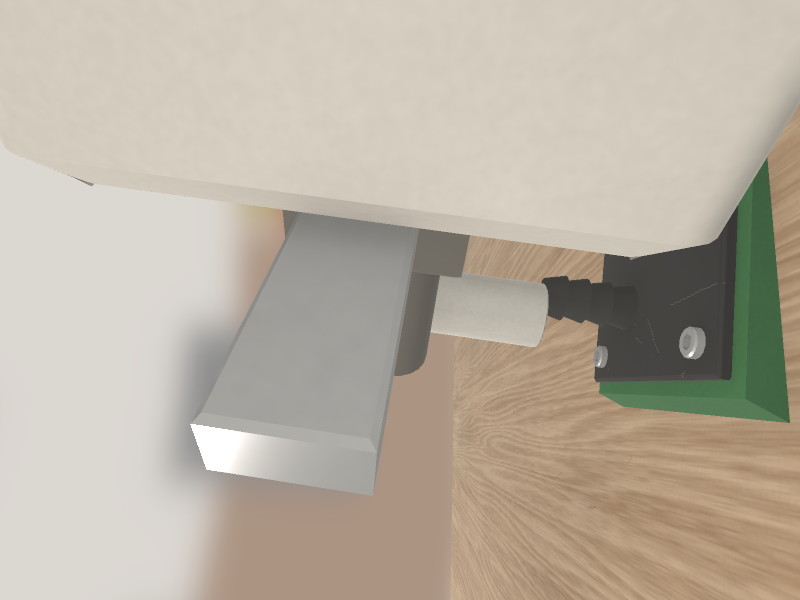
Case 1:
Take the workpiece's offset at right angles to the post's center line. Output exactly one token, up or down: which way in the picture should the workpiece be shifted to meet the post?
up

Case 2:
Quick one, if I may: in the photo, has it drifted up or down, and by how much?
Down, 4.3 mm
